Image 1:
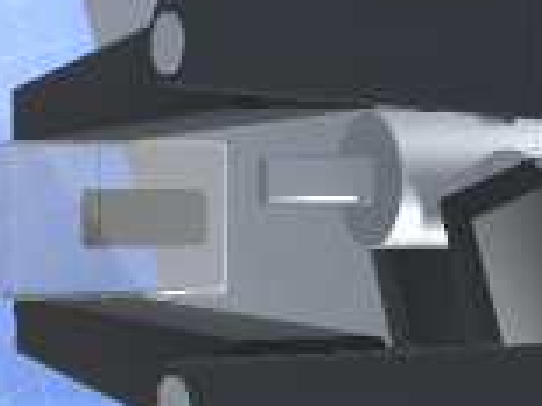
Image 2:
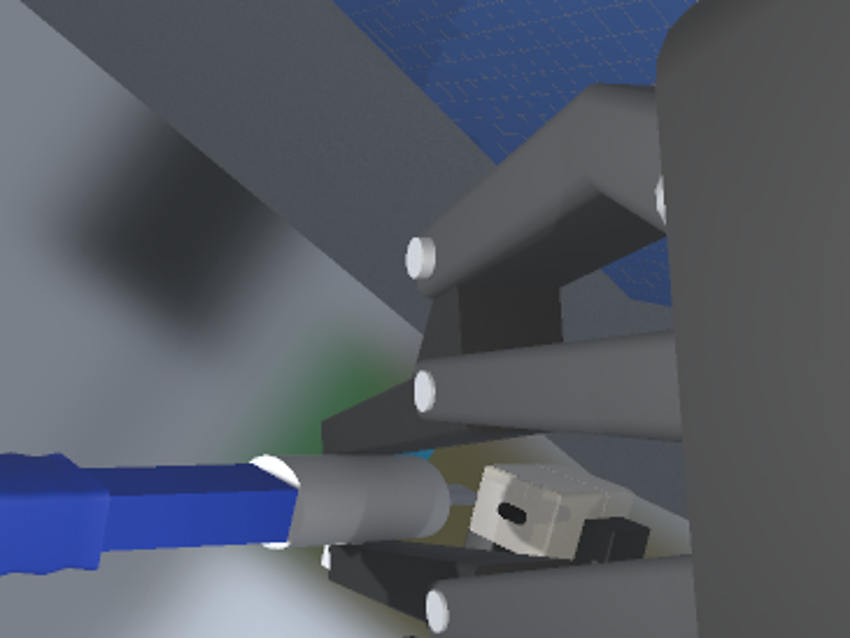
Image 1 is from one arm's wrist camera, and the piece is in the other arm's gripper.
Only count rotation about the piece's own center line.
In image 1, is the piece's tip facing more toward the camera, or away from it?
Toward

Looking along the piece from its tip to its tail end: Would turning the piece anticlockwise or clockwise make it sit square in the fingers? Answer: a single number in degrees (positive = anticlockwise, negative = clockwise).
-23

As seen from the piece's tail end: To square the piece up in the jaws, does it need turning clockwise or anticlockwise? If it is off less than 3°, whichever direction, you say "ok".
Anticlockwise

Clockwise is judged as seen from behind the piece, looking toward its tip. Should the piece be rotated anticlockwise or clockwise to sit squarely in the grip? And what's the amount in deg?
23° anticlockwise
